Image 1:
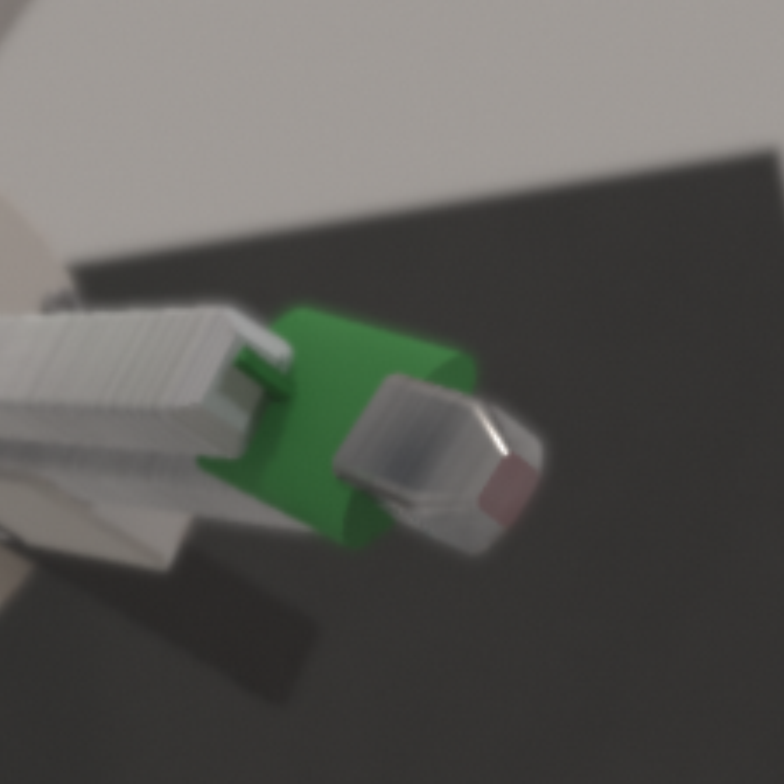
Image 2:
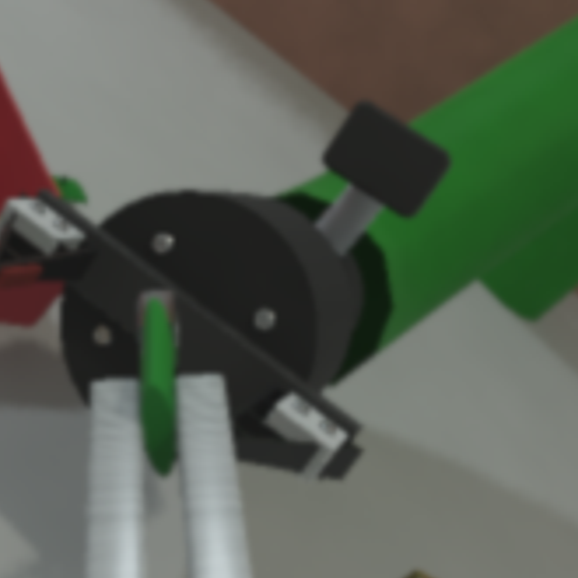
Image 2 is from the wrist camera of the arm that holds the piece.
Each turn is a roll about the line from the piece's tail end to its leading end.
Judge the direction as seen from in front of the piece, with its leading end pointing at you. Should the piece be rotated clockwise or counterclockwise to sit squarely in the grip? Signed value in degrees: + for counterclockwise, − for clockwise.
4
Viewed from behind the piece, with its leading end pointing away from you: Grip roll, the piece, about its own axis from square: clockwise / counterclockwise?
Counterclockwise
